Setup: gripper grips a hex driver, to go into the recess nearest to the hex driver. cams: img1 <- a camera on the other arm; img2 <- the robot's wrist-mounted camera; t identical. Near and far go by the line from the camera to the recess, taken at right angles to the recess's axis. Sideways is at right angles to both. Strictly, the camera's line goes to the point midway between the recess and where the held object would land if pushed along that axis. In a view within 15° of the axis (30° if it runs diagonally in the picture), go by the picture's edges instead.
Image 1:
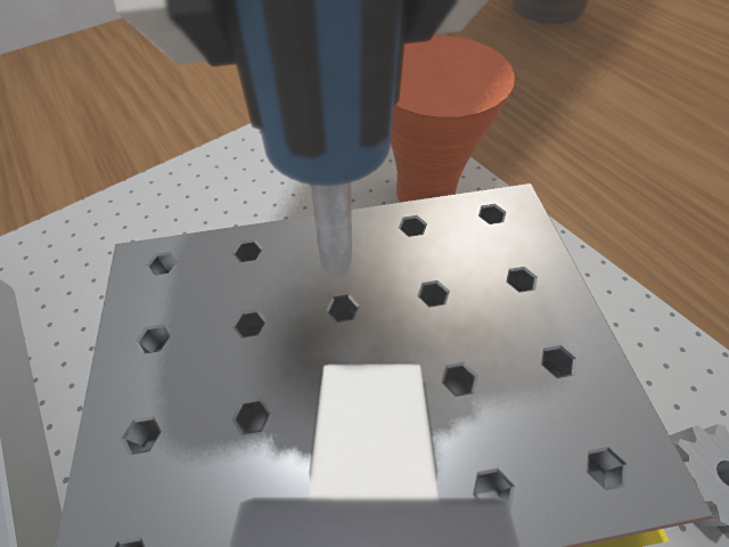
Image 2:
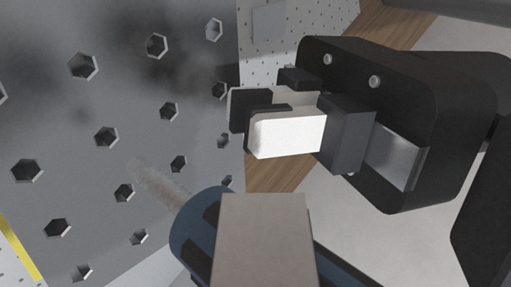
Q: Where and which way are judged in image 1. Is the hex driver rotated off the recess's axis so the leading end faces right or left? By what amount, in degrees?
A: Left, 2°
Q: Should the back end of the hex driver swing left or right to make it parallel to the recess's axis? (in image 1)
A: Left
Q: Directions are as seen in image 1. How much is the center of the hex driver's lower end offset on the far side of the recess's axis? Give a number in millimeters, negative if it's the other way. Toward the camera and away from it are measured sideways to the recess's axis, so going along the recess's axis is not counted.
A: +0.3
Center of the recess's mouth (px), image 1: (342, 308)
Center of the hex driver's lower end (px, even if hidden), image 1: (336, 264)
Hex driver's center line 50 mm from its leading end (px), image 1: (324, 96)
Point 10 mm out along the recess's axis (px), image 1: (340, 292)
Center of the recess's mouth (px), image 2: (106, 137)
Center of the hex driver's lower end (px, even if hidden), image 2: (135, 164)
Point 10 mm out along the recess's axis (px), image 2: (118, 148)
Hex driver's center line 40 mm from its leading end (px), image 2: (203, 221)
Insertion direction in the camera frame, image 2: [-0.70, -0.40, 0.60]
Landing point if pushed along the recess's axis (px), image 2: (106, 138)
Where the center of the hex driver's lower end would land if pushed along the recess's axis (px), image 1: (342, 307)
